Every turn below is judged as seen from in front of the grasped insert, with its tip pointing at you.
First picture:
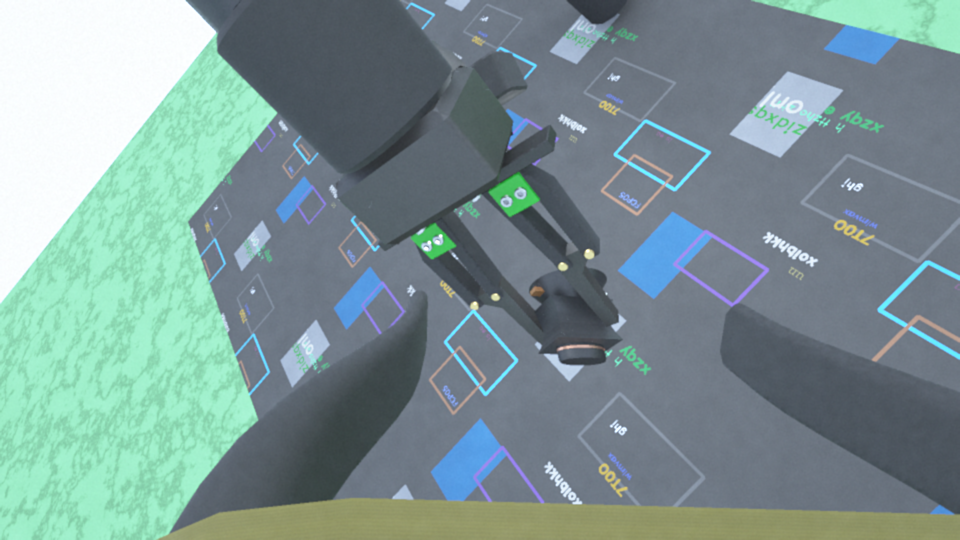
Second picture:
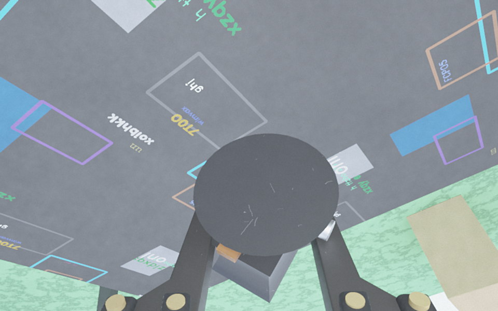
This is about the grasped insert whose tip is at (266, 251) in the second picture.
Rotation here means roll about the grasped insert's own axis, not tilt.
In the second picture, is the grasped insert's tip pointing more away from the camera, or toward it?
away
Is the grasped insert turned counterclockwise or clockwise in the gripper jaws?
counterclockwise
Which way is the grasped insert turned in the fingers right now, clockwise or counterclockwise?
counterclockwise
